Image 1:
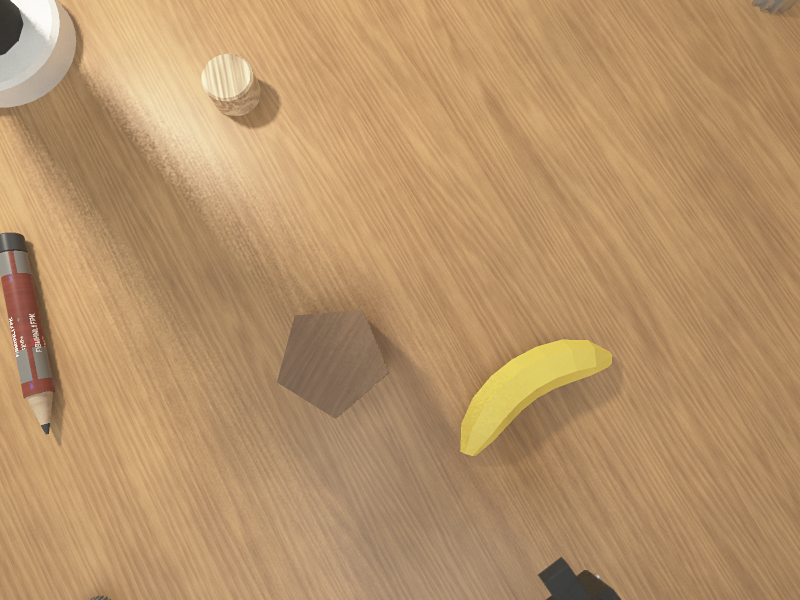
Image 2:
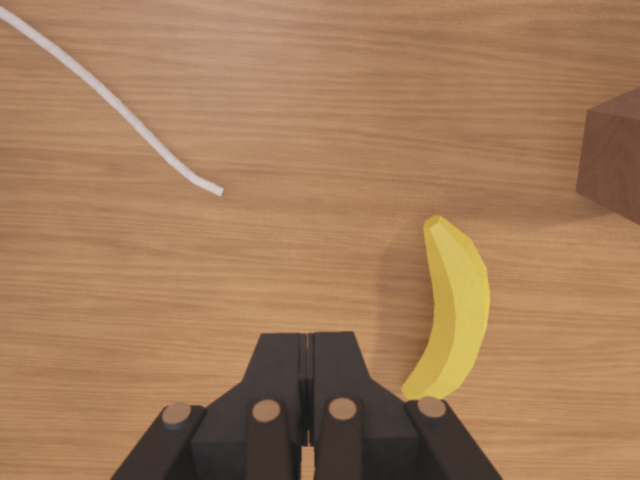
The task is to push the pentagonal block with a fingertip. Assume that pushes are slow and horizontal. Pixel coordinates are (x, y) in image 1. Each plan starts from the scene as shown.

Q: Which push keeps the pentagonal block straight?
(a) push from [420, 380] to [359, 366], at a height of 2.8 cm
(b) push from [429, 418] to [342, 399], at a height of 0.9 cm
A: (a)

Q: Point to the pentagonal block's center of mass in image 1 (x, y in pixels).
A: [336, 360]
